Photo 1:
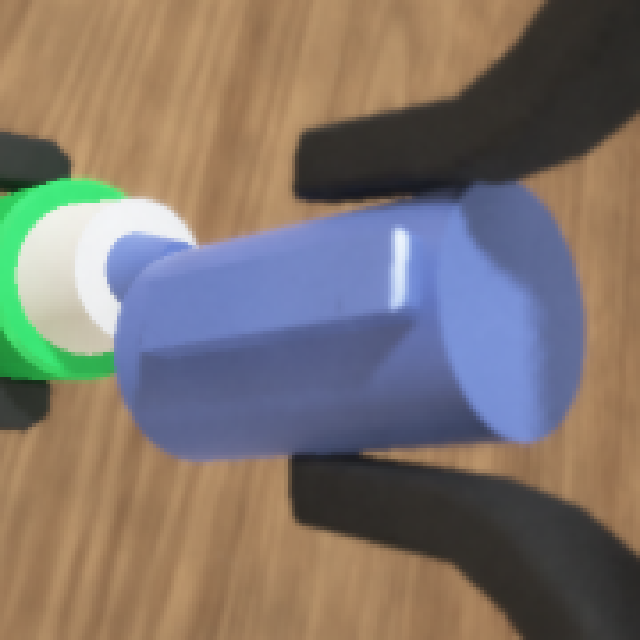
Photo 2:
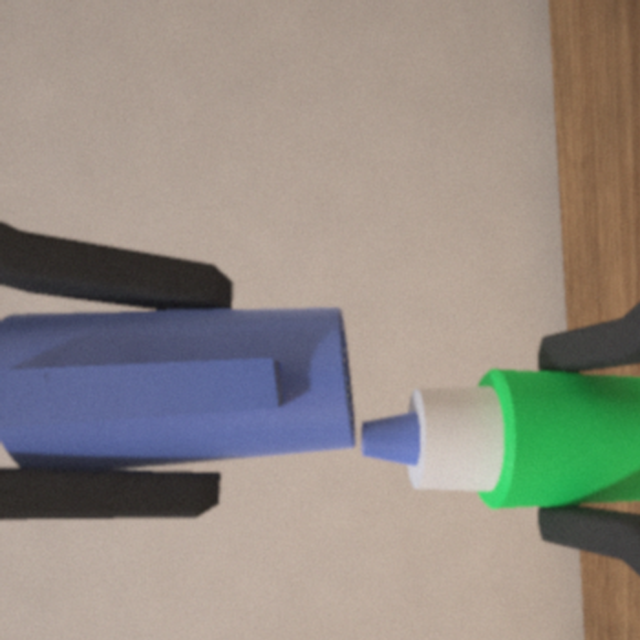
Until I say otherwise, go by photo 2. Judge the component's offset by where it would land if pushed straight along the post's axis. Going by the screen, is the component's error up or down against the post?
The error is up on the screen.

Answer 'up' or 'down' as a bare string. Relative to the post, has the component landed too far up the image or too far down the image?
up

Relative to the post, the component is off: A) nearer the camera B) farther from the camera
B

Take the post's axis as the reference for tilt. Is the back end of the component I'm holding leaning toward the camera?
No.

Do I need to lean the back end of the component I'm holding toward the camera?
Yes.

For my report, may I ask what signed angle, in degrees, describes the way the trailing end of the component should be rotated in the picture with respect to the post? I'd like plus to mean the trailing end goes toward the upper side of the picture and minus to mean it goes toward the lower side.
+6°
